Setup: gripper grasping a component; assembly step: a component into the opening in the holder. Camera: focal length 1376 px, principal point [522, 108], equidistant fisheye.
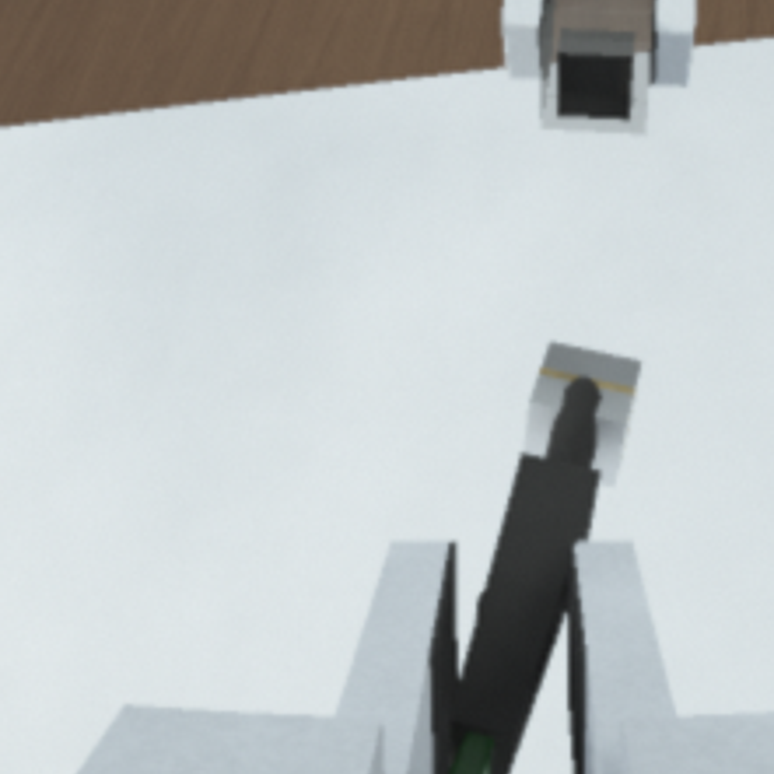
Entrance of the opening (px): [594, 87]
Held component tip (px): [591, 382]
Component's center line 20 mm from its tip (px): [552, 514]
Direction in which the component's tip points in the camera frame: [0.24, -0.53, 0.81]
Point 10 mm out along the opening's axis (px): [590, 125]
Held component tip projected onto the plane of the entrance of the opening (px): [616, 104]

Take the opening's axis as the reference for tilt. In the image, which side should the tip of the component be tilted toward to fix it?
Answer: Left

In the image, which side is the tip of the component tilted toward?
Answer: Right

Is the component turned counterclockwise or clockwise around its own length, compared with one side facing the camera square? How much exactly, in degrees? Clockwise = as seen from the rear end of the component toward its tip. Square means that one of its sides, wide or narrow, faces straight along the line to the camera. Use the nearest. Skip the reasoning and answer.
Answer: 5° counterclockwise

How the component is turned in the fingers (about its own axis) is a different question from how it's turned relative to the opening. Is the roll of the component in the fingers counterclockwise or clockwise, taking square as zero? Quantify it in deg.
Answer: 5° clockwise

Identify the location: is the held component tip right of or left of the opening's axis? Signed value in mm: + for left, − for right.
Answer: -3.5

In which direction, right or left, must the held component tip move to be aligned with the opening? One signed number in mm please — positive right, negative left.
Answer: -3.5

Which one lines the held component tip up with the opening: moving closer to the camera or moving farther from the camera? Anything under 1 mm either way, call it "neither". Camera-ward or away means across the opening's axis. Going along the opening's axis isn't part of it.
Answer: Closer

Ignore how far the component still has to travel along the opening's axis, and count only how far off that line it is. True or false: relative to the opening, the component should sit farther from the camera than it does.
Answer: False
